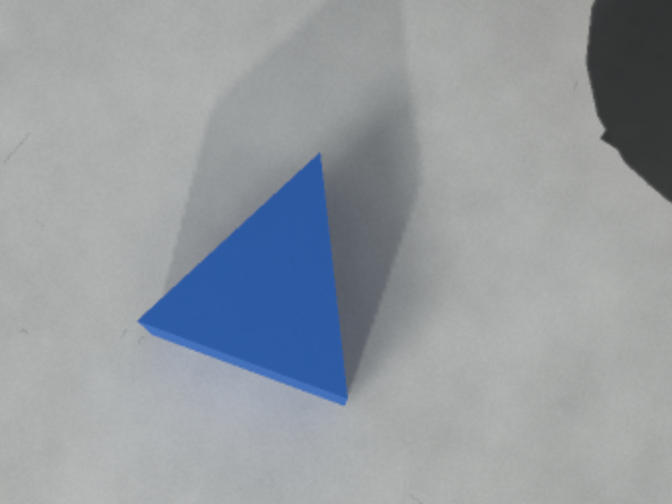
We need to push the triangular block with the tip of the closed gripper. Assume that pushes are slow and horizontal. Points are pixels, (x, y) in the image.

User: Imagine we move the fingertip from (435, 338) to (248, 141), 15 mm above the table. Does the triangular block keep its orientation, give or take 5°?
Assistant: No
